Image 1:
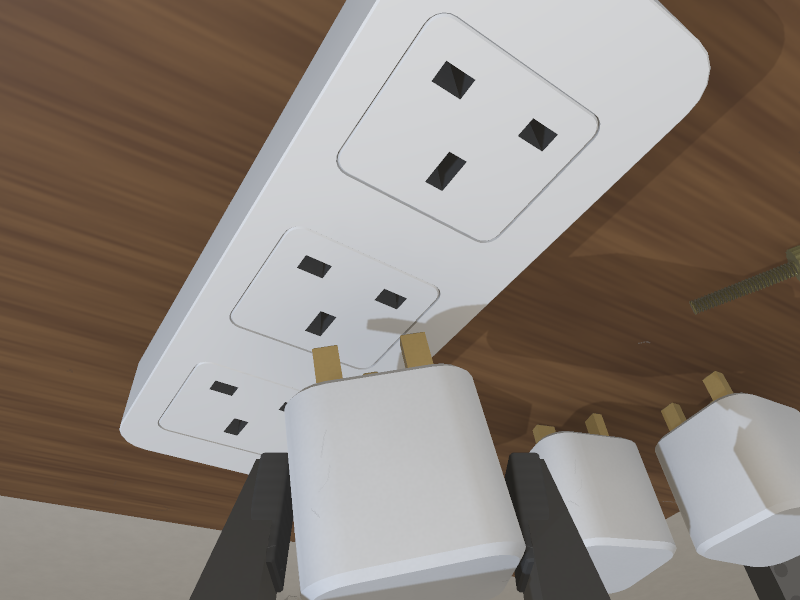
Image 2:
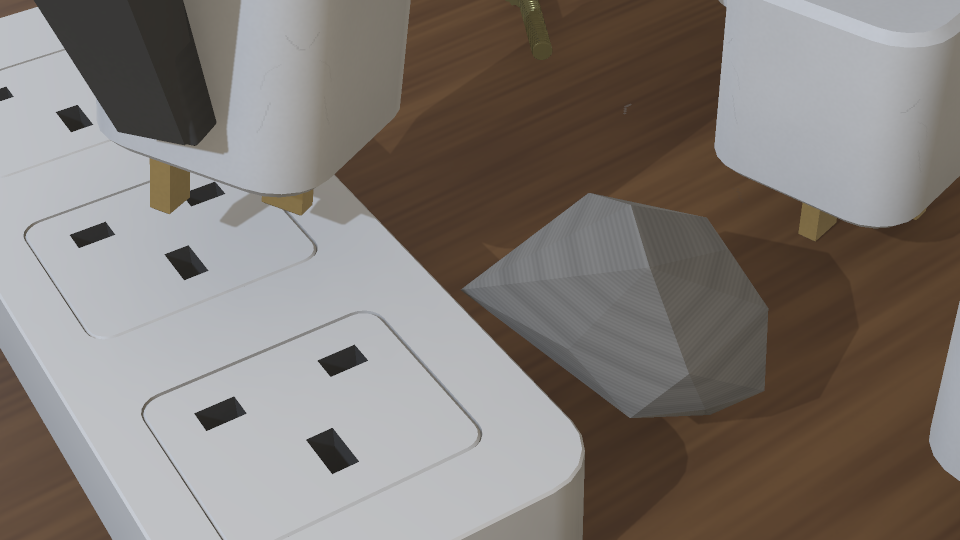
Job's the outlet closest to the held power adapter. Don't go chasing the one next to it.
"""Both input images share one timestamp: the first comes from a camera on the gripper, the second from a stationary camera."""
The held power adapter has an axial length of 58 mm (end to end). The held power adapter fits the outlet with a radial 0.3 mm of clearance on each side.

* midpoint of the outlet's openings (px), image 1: (334, 306)
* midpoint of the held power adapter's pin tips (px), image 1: (369, 364)
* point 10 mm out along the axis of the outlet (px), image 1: (334, 335)
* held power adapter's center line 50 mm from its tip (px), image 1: (408, 559)
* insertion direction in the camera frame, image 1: [-0.07, -0.71, 0.70]
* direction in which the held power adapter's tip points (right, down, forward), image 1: [-0.19, -0.76, 0.62]
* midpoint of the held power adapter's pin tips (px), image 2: (250, 192)
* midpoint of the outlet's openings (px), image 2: (169, 240)
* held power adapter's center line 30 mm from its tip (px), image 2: (255, 41)
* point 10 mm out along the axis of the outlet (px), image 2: (160, 196)
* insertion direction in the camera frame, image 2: [0.02, 0.77, 0.64]
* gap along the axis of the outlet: 9 mm
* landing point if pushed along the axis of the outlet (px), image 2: (255, 231)
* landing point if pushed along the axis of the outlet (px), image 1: (368, 338)

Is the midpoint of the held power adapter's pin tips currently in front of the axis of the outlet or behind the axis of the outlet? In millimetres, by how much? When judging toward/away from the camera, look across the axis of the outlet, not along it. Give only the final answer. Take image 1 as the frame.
behind, 13 mm

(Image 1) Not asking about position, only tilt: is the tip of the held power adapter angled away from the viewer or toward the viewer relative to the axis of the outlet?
toward

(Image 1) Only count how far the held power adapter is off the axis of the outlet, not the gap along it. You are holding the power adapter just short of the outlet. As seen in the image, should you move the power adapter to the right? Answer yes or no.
No

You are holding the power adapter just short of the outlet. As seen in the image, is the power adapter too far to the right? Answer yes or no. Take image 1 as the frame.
Yes

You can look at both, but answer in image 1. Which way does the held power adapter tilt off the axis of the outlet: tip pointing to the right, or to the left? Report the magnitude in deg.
left, 7°

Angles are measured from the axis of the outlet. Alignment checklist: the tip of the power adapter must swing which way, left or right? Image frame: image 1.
right

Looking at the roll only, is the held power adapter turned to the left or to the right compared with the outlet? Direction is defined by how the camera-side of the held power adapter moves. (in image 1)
left

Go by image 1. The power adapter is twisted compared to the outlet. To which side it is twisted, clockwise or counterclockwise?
Counterclockwise
